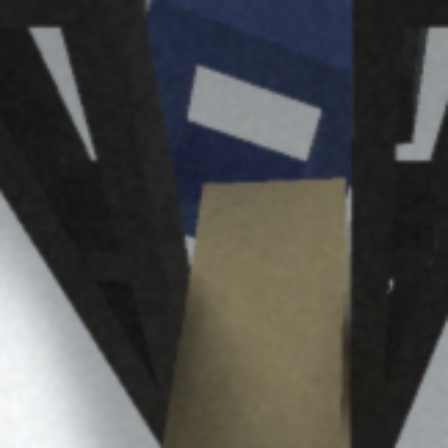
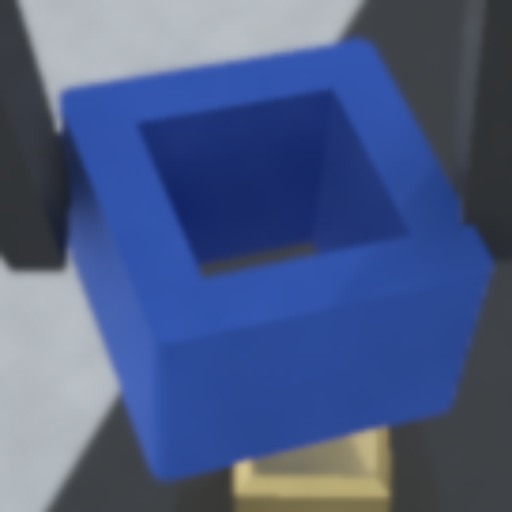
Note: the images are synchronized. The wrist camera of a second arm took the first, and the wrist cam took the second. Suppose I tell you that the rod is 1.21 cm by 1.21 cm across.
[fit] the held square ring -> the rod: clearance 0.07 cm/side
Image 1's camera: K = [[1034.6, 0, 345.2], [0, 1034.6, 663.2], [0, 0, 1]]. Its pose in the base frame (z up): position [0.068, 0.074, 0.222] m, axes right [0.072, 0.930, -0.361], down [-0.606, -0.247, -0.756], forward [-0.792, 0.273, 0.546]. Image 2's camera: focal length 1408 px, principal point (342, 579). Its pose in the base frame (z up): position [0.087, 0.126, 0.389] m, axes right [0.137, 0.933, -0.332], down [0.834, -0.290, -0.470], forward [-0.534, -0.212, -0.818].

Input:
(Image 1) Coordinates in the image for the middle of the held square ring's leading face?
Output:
(242, 154)
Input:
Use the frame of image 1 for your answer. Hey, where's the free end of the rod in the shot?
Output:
(281, 238)
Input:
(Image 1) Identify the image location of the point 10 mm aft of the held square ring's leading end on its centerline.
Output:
(256, 101)
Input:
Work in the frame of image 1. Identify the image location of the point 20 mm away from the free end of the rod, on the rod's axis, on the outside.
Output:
(290, 120)
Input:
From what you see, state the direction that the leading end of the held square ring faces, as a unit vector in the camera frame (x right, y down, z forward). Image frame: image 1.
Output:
[-0.08, 0.82, -0.57]
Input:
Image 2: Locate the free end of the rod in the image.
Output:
(313, 424)
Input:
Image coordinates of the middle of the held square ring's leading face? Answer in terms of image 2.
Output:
(257, 328)
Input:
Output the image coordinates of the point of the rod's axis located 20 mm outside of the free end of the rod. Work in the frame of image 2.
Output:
(320, 247)
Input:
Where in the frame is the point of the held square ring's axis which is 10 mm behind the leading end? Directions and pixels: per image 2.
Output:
(266, 227)
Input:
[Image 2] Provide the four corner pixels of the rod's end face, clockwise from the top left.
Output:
(251, 374), (373, 376), (376, 477), (249, 475)
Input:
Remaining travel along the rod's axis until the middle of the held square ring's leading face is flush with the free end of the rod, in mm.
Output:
12.6 mm
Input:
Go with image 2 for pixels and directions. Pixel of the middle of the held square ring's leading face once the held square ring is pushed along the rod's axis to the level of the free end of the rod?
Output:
(258, 432)
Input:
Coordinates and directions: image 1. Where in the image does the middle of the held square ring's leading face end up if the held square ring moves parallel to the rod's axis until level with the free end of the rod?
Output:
(233, 231)
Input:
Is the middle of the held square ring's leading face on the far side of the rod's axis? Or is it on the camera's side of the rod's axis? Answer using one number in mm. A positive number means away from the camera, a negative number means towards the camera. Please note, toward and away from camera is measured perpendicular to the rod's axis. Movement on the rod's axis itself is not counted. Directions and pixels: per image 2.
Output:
-0.9
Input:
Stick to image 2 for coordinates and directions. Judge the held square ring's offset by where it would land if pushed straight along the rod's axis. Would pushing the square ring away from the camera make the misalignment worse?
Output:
No
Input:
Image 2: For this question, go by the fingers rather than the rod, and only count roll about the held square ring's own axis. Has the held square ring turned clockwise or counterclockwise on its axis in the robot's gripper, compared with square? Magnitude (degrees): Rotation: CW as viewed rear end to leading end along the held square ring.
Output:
20° counterclockwise
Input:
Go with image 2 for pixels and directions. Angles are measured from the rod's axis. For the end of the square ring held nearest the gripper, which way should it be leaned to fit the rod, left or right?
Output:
left
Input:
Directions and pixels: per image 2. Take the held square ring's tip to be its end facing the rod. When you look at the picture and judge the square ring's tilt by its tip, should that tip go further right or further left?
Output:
The tip should go further right.
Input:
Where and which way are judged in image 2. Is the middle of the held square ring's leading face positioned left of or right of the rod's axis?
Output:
Left
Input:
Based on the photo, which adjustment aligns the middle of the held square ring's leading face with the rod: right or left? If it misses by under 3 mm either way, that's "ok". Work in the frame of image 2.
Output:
Right
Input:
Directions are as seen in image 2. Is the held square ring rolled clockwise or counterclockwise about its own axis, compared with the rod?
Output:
Counterclockwise
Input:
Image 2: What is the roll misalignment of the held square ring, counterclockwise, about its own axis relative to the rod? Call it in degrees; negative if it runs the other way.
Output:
20
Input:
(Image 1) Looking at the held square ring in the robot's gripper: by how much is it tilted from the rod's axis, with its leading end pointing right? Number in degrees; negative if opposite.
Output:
-4
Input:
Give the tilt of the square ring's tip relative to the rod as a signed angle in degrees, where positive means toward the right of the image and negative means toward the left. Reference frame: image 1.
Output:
-4°
